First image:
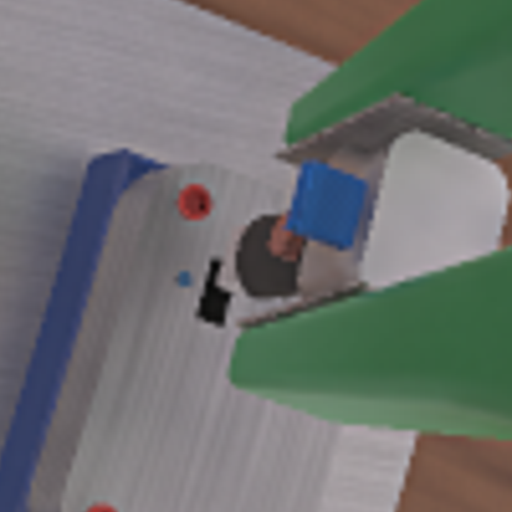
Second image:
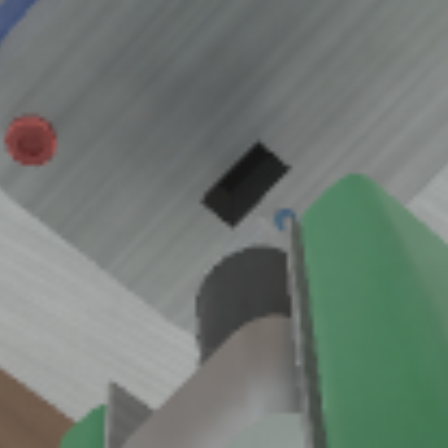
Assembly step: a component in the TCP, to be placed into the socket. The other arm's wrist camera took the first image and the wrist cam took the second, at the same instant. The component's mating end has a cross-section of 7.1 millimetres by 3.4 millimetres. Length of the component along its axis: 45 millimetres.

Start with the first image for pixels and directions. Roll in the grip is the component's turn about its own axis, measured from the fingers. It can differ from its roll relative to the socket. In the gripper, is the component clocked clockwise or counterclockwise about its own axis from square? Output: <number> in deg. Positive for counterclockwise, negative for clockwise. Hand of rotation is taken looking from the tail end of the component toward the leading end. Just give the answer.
1

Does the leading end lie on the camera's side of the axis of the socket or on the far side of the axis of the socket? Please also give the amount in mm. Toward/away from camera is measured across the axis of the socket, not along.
1 mm to the camera's side

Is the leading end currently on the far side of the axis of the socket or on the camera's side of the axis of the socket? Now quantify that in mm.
1 mm to the camera's side
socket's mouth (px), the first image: (217, 292)
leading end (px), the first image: (235, 261)
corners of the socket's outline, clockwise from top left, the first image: (212, 256), (239, 266), (222, 328), (195, 317)
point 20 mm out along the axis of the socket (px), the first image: (297, 283)
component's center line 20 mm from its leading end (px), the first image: (318, 250)
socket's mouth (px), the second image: (245, 185)
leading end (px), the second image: (246, 255)
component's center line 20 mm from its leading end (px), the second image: (257, 368)
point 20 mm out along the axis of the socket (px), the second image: (255, 285)
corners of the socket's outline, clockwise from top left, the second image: (257, 140), (291, 168), (232, 228), (199, 201)
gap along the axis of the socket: 7 mm
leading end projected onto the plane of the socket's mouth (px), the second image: (243, 221)
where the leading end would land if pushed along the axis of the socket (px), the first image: (208, 264)
